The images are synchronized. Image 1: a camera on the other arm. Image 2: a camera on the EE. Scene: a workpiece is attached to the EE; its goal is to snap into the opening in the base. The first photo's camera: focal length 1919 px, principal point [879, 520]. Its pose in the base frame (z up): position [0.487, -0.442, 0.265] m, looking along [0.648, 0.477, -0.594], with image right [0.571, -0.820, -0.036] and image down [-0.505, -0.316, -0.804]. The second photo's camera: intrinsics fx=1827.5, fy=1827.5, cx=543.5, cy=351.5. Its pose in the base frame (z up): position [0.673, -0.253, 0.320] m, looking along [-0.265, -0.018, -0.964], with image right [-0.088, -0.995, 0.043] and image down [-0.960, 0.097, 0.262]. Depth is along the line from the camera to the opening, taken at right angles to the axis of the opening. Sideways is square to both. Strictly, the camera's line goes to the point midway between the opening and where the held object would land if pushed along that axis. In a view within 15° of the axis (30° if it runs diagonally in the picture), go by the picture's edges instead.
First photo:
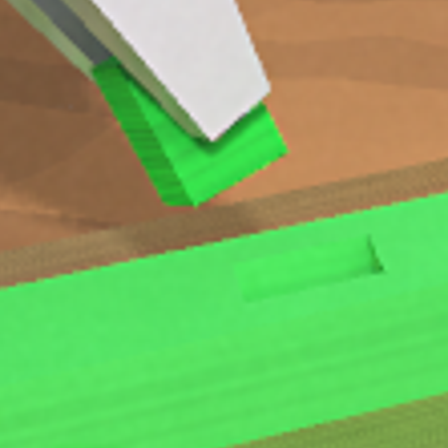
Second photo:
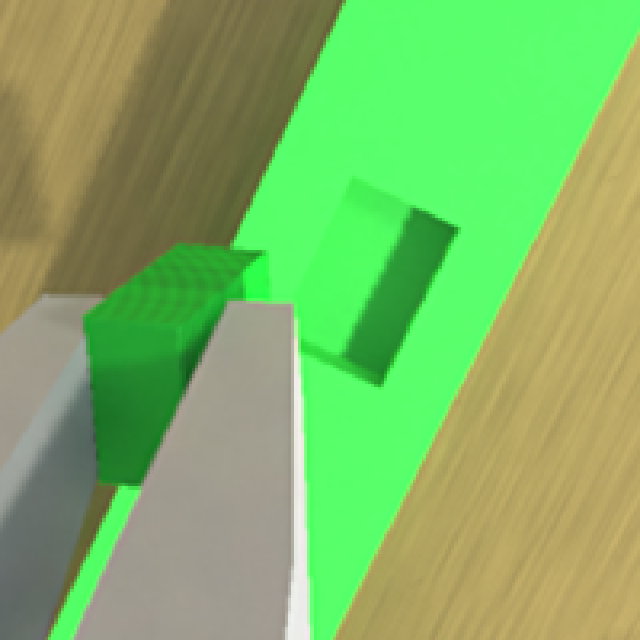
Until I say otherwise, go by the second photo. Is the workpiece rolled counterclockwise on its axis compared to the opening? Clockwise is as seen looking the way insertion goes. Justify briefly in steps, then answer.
Across its leading end, its midline runs from [224, 246] to [234, 400]
Matched to the opening, that would run from [259, 256] to [200, 389]
So it's rolled about 26° counterclockwise
Answer: yes

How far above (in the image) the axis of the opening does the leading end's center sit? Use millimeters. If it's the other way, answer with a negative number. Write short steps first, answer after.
Leading end at [229, 324], opening at [366, 284]
Gap along the axis ≈ 10.4 mm
Pushed straight in, it lands at [241, 299]
Its miss has a component of 13.7 px down in the image
Scale that way ≈ 9.58 px/mm
Offset = 13.7 / 9.58 = 1.4 mm
Answer: -1.4

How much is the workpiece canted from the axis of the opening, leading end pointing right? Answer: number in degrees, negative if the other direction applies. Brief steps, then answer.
Leading end at [229, 324]
20 mm back along its center line: [139, 405]
If it were straight, that would be at [200, 382]
The difference has a component of 63.8 px left
At about 11.72 px/mm, that's 63.8 / 11.72 = 5.4 mm
Its tail end leans asin(5.4 / 20) = 16° that way, so its leading end points right
Answer: 16

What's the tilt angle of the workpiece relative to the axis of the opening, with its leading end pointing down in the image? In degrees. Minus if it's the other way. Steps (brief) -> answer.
Leading end at [229, 324]
20 mm back along its center line: [139, 405]
If it were straight, that would be at [200, 382]
The difference has a component of 25.6 px down in the image
At about 11.17 px/mm, that's 25.6 / 11.17 = 2.3 mm
Its tail end leans asin(2.3 / 20) = 7° that way, so its leading end points up in the image
Answer: -7
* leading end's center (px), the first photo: [227, 179]
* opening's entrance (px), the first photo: [308, 268]
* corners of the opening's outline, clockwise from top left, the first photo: [232, 264], [367, 234], [385, 271], [245, 303]
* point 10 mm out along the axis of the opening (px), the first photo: [292, 203]
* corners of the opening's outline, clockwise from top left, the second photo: [352, 175], [461, 227], [381, 389], [273, 340]
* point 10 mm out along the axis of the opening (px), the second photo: [361, 307]
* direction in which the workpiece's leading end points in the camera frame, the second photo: [0.23, -0.36, 0.90]
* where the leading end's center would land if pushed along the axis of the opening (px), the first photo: [245, 246]

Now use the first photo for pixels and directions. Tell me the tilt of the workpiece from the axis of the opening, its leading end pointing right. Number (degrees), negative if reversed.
14

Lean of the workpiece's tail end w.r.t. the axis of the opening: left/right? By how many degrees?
left, 14°

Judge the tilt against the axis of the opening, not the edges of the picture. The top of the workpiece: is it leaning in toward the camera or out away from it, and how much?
Out away from the camera, 11 degrees

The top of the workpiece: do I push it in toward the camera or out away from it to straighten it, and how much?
In toward the camera, 11 degrees
